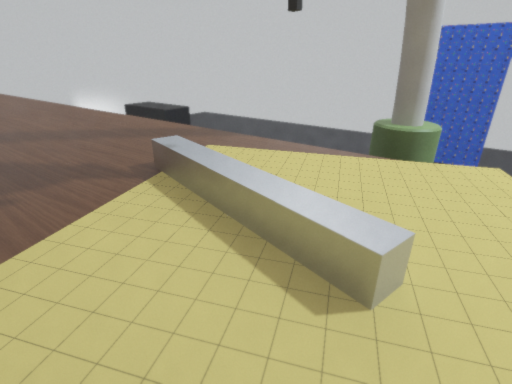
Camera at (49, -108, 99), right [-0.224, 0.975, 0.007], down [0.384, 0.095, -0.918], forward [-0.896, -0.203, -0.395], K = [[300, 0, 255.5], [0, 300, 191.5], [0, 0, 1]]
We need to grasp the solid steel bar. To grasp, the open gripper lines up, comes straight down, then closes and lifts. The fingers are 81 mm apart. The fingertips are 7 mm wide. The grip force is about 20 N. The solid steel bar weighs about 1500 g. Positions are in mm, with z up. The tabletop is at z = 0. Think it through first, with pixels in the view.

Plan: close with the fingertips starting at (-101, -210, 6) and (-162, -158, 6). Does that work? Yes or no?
Open fingertips: (151, 220) and (253, 191)
Their height above the table: 6 mm
Way in: clear.
The fingers overlap it by 22 mm from their tips.
Width at the pads: 27 mm
Once gripped, the pads press on it head-on.
Weight: about 1500 g
Center of mass: (234, 187), 1 mm horizontally from the middle of where it's gripped
The pads can hold that.
Answer: Yes
